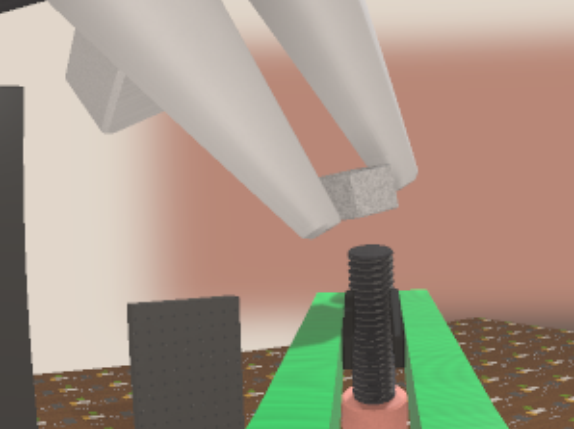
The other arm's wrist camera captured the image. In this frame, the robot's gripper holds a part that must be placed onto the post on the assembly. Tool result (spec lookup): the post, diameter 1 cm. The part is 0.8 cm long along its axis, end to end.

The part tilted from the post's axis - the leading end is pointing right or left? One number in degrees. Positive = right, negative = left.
9
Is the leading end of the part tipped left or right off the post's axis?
right
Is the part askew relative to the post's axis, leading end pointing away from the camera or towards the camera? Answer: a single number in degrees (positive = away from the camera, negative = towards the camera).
-7
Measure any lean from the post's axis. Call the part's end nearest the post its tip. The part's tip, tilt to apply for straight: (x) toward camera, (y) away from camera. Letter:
y
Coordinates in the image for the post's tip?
(370, 250)
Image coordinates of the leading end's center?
(359, 212)
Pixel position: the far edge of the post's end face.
(370, 244)
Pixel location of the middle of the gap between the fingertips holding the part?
(366, 208)
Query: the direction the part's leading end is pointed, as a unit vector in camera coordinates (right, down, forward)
[0.20, 0.97, 0.10]
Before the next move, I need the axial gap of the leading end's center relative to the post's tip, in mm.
9.0
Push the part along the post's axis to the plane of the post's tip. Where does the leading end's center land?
(361, 255)
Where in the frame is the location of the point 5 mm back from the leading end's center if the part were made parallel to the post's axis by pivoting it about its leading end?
(358, 188)
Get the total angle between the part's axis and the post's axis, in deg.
12
